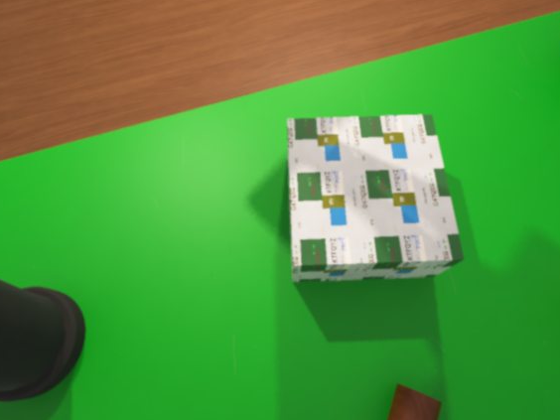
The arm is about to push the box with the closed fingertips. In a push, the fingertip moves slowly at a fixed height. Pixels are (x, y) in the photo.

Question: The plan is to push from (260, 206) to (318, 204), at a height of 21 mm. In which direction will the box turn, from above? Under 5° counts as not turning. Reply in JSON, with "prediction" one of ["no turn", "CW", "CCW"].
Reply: {"prediction": "no turn"}
